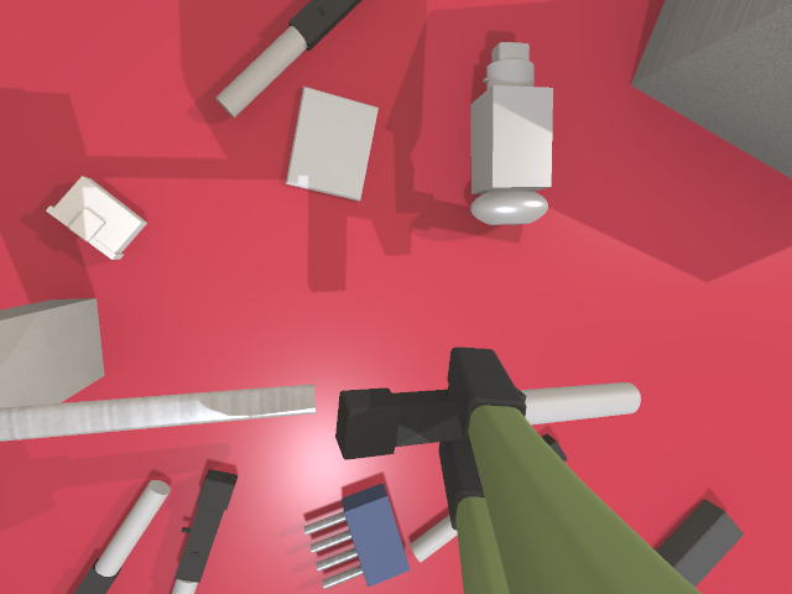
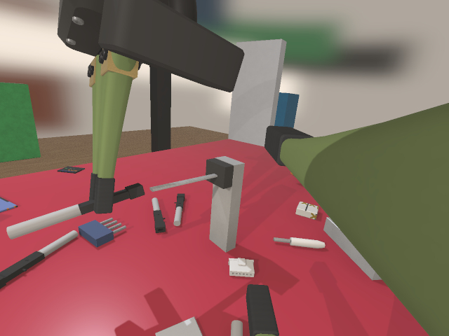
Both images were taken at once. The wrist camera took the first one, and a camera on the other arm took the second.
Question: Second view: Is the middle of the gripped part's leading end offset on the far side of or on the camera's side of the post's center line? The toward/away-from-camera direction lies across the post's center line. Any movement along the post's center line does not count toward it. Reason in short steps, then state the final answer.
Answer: The second view: leading end at (141, 188), post at (151, 189)
The first view: leading end at (341, 424), post at (315, 398)
Let g be the gap along the axis, d the offset away from the second view's camera, and s the offset downward in the second view
s ≈ -2.1 mm
In the second view it looks 6.2 mm out along the axis: 0.93 g + 0.37 d = 6.2
In the first view it looks 5.0 mm across the axis (down is positive): 0.7 d - 0.71 s = 5.0
Solving: g = 4.7 mm, d = 5.0 mm
So: Far side
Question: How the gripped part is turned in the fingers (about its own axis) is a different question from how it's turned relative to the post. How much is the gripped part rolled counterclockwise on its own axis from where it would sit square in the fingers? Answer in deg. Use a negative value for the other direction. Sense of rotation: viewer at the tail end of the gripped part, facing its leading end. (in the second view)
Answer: 1
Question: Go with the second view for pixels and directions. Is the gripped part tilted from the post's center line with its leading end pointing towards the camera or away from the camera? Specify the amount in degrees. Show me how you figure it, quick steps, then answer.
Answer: If it were straight, the gripped part would be seen about 70° from end-on
It's seen about 78° from end-on
Its tail end leans 78 - 70 = 8° away from the camera, so its leading end points towards the camera
So: Towards, 8 deg
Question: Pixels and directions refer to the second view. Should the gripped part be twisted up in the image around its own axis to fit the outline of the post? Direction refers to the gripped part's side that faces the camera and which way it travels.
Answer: No
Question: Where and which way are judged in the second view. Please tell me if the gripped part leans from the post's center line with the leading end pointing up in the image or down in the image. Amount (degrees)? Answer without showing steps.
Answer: Up, 7 deg
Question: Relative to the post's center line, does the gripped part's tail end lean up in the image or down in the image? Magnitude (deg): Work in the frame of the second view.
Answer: Down, 7 deg
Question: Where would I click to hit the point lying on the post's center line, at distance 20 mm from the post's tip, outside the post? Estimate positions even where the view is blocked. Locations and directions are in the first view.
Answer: (422, 389)
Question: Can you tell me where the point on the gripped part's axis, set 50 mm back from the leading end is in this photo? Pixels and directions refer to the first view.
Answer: (556, 404)
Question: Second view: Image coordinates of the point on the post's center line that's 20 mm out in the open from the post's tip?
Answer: (121, 196)
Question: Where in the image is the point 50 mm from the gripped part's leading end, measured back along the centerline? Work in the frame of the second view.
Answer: (58, 216)
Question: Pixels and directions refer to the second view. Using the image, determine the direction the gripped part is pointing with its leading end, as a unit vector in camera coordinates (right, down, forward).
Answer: [0.79, -0.29, 0.54]
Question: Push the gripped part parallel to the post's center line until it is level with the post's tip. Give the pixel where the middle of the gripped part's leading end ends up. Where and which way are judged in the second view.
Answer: (148, 187)
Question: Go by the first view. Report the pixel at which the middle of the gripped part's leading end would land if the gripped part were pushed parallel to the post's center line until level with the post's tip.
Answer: (316, 427)
